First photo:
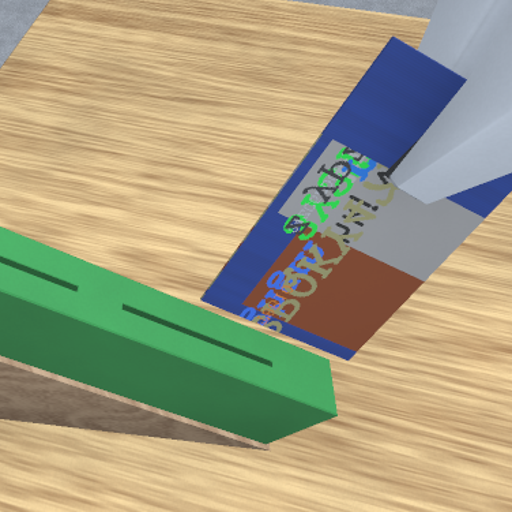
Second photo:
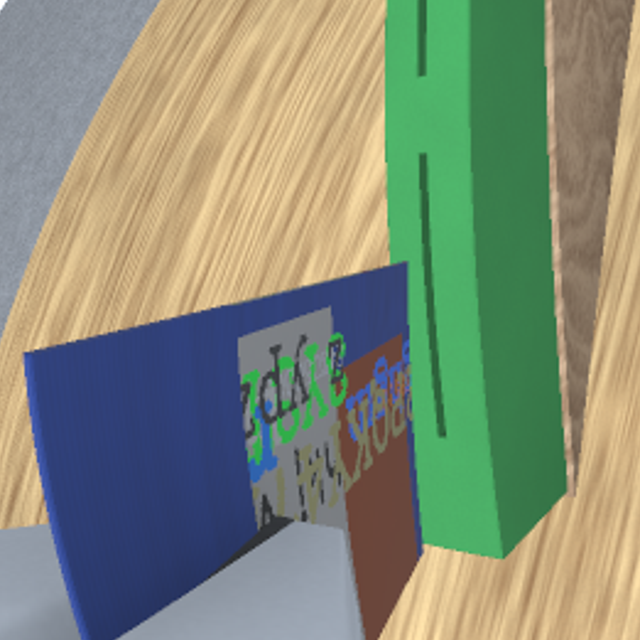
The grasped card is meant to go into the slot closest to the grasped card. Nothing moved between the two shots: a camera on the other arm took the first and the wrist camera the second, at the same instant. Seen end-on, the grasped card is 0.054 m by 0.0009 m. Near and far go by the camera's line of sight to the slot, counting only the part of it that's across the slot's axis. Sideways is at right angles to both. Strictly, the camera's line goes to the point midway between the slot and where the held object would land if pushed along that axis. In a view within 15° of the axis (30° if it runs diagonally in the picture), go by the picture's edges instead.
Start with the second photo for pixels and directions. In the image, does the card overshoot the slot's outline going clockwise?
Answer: Yes.

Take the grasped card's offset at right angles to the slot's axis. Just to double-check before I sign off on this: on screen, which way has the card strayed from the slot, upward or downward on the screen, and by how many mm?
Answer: Downward, 18.1 mm

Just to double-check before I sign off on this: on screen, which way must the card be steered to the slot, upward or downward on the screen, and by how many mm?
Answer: Upward, 18.1 mm

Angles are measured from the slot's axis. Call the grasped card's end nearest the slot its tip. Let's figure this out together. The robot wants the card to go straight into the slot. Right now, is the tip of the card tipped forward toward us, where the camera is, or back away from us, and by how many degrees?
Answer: Back away from us, 18 degrees.

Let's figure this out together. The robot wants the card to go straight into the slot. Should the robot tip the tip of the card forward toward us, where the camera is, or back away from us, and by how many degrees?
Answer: Forward toward us, 18 degrees.
